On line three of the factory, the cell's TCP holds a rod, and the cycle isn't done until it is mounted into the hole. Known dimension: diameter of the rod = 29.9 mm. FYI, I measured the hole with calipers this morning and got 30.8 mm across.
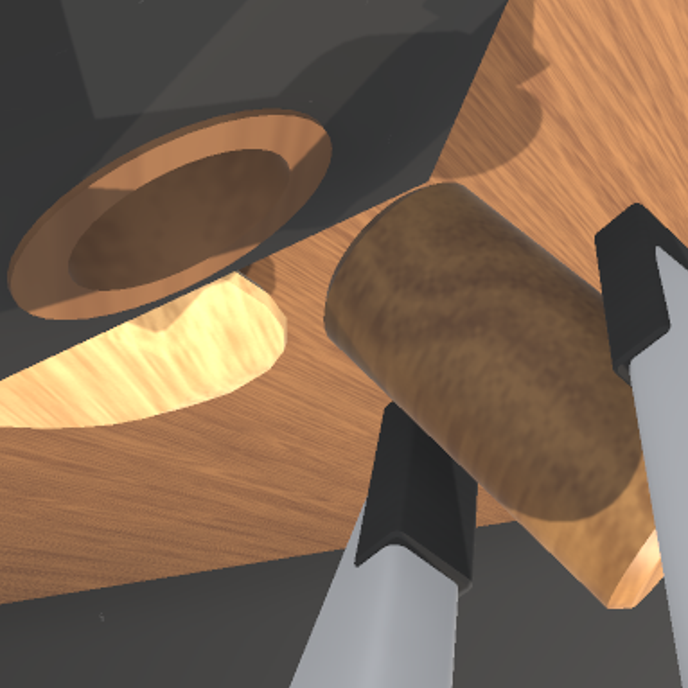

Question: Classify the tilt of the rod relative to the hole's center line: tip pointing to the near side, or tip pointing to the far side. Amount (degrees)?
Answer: far side, 13 deg
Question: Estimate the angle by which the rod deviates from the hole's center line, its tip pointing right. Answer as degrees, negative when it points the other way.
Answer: -13
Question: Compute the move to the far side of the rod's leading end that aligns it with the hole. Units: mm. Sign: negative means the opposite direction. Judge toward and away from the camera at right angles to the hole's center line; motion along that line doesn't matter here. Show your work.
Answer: Tip at (394, 257), hole at (185, 222)
Gap along the axis ≈ 15.1 mm
Pushed straight in, it lands at (343, 179)
Its miss has a component of 42.5 px to the far side
Scale that way ≈ 2.71 px/mm
Offset = 42.5 / 2.71 = 15.7 mm
Answer: -15.7
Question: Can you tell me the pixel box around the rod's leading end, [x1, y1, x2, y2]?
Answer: [326, 186, 455, 327]
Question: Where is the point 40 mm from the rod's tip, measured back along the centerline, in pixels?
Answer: (598, 435)
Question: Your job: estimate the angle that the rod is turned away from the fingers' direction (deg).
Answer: 52 deg
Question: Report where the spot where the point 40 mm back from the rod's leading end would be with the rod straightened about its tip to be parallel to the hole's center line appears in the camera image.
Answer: (547, 492)
